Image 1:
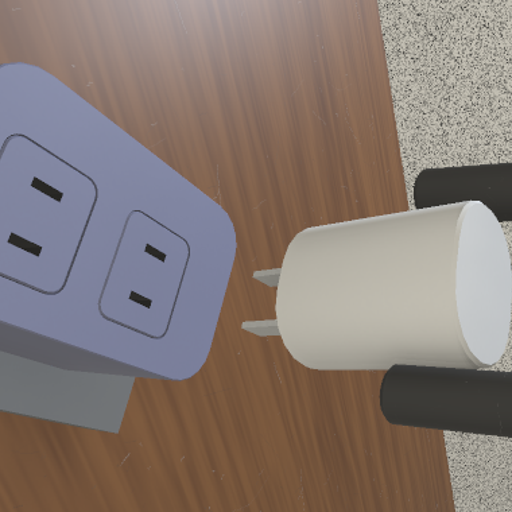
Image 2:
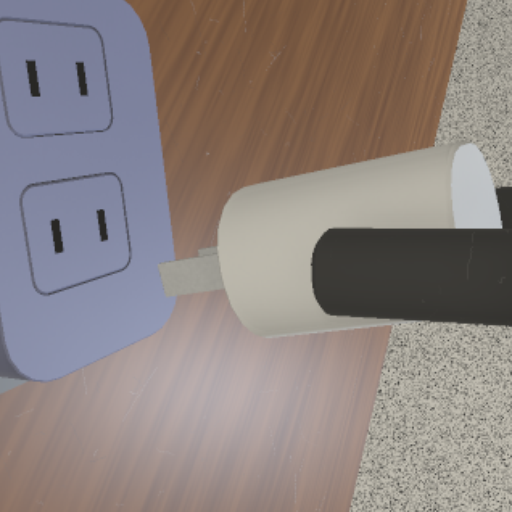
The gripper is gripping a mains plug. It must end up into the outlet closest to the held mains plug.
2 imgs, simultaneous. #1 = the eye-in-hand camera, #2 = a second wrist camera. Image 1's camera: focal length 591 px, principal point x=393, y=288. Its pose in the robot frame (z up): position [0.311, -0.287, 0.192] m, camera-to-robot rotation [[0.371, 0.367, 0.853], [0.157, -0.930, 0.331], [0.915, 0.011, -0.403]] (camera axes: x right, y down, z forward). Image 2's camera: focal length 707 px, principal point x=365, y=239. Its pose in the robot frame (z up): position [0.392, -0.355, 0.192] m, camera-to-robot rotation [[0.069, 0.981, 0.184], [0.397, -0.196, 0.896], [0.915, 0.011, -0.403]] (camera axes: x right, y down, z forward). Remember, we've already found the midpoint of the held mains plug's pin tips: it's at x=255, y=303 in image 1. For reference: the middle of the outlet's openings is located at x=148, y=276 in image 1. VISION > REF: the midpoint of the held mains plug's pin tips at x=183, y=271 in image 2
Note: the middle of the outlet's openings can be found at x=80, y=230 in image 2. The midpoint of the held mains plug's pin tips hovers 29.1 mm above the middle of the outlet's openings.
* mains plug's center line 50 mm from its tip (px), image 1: x=443, y=287

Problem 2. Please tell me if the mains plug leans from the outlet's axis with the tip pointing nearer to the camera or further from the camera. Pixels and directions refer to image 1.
further

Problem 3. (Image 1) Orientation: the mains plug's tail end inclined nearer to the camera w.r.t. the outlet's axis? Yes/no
yes

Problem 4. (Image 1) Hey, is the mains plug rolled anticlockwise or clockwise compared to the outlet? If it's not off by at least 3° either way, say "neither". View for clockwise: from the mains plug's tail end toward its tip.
neither

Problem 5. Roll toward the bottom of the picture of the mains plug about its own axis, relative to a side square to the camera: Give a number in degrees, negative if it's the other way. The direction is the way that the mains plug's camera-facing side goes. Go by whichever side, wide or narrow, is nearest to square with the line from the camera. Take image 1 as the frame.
-24
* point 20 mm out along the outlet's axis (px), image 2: x=155, y=231
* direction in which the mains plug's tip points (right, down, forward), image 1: [-0.85, 0.08, 0.52]
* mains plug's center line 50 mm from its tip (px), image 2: x=427, y=232
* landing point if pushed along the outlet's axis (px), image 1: x=163, y=301
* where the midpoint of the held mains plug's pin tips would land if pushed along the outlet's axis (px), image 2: x=70, y=267

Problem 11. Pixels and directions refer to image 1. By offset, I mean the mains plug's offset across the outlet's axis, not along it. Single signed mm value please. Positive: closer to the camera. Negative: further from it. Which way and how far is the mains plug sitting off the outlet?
-5.2

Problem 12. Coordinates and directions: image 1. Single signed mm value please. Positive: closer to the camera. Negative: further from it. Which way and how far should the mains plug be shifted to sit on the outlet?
5.2
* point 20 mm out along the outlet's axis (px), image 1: x=211, y=276

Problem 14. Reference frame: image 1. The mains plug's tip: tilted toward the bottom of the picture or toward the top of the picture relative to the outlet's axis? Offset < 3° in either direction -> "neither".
down

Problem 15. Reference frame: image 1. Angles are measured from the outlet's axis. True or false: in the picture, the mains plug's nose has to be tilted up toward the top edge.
True
